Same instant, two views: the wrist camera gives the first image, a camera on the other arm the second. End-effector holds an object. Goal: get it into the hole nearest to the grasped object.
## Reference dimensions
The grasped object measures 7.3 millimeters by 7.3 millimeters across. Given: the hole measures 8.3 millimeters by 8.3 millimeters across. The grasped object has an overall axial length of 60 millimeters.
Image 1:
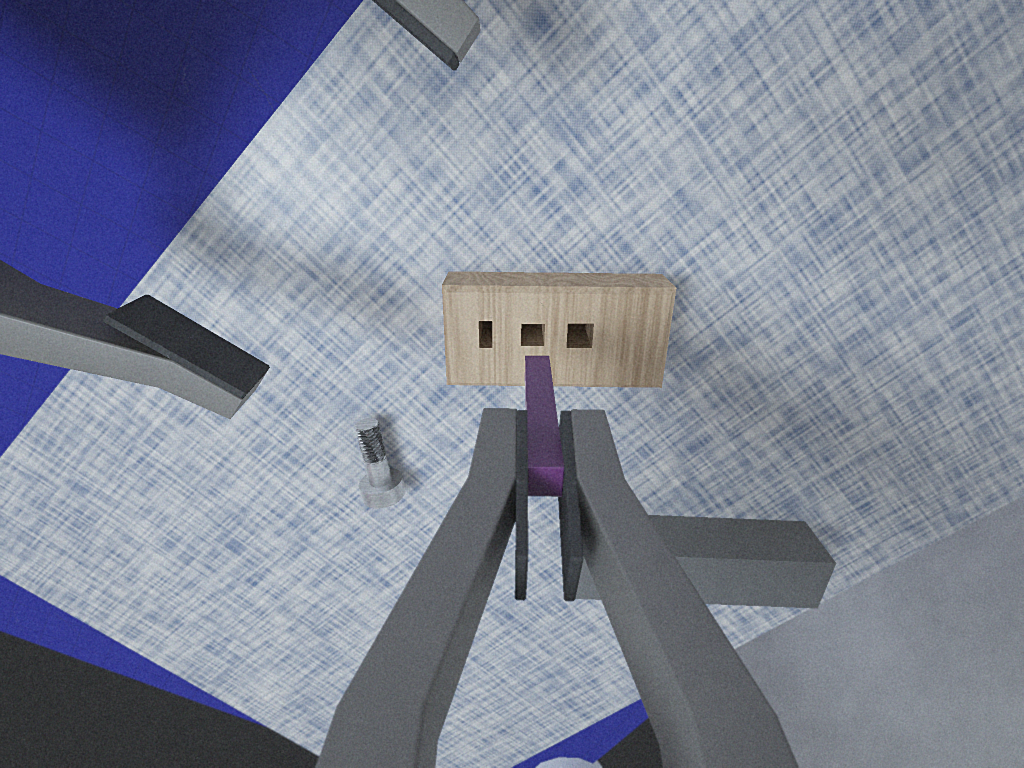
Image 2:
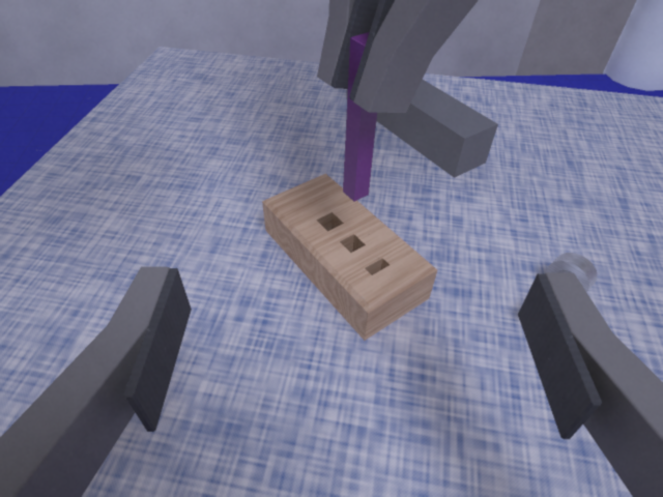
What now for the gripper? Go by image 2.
It's lined up and straight, so slide it straight in.
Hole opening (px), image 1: x=532, y=335
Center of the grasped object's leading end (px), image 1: x=536, y=366
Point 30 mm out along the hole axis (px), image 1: x=535, y=369
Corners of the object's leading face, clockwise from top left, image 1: x=525, y=355, x=549, y=355, x=548, y=377, x=524, y=377
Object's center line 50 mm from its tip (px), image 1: x=543, y=455
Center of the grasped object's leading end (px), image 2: x=355, y=193
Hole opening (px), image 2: x=352, y=243
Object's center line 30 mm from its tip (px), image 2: x=360, y=127
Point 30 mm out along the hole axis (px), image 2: x=356, y=189
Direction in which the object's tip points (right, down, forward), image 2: [-0.02, 0.68, 0.73]
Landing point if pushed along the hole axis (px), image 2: x=351, y=242
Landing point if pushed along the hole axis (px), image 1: x=534, y=335
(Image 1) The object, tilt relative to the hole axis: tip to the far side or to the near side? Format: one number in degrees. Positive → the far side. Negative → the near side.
0
